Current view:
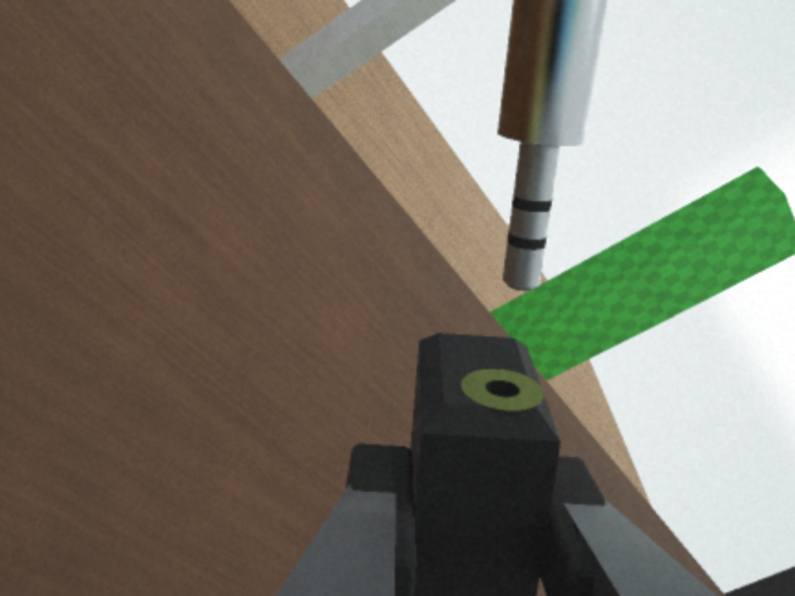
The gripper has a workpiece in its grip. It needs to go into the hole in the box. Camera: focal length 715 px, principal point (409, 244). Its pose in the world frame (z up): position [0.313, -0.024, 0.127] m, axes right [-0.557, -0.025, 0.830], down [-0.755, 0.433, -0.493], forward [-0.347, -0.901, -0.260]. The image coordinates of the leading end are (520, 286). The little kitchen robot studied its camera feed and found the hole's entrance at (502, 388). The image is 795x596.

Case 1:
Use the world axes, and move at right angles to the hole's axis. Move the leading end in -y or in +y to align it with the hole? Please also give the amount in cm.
-y, 1.37 cm

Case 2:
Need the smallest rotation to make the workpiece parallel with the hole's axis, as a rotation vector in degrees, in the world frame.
[1, 0, -1]

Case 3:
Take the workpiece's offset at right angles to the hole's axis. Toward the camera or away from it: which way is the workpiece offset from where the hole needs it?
Toward

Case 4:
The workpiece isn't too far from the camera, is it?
No, it isn't.

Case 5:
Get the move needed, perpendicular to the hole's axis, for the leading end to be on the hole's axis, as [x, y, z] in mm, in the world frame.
[-2.6, -13.7, 0.3]

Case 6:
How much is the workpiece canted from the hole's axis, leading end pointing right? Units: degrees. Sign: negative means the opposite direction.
-1

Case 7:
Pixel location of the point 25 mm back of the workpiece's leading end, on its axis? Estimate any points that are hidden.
(559, 4)

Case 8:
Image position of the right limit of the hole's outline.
(519, 391)

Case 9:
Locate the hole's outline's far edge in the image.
(503, 380)

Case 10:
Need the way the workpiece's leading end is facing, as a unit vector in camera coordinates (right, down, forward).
[-0.08, 0.94, 0.32]

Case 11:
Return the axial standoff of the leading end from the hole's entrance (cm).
1.84 cm

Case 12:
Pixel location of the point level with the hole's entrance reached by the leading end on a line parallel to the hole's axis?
(498, 455)
